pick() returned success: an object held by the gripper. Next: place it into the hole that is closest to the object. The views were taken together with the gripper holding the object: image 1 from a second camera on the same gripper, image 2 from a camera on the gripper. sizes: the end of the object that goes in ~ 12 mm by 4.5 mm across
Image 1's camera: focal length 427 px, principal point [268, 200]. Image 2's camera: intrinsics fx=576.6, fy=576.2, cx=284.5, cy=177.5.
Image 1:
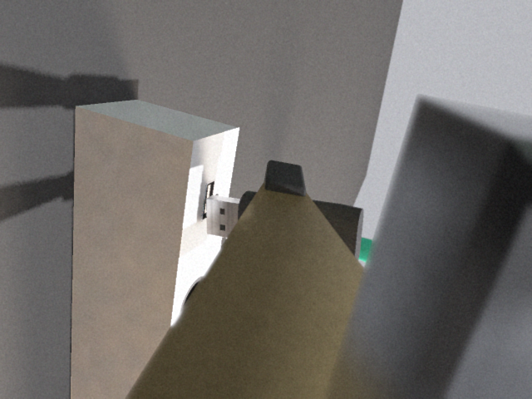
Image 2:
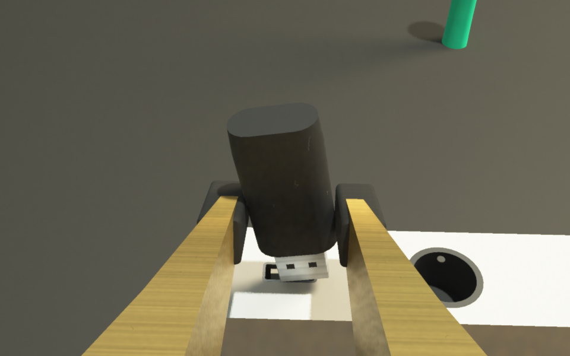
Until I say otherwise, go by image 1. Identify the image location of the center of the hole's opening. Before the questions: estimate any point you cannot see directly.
[208, 200]
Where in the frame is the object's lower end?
[209, 214]
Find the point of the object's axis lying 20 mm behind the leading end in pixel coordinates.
[268, 224]
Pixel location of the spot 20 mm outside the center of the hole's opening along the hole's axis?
[265, 219]
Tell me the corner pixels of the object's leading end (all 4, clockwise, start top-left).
[205, 198], [212, 194], [213, 229], [206, 234]
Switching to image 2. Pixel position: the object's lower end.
[304, 273]
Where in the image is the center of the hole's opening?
[289, 272]
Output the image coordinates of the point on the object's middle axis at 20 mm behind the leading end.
[292, 217]
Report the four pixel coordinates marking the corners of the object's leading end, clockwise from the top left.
[281, 268], [328, 264], [329, 278], [280, 282]
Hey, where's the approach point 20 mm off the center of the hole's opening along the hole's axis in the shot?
[291, 217]
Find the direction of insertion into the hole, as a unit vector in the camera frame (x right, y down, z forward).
[-0.01, 0.74, 0.67]
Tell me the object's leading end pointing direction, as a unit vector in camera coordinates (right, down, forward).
[0.16, 0.74, 0.66]
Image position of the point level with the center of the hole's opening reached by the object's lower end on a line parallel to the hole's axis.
[304, 278]
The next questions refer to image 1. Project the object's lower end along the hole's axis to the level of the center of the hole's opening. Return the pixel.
[204, 212]
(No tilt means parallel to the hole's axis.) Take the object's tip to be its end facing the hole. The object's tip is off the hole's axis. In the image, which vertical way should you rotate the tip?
Up
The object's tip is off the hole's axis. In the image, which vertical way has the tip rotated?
Down
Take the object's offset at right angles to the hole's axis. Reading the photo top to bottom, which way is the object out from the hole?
Toward the bottom
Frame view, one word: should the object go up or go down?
up
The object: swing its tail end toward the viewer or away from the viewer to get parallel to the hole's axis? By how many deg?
4° away
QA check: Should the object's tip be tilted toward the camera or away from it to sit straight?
The tip should be tilted 4° toward the camera.
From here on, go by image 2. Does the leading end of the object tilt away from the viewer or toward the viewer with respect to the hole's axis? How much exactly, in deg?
0°
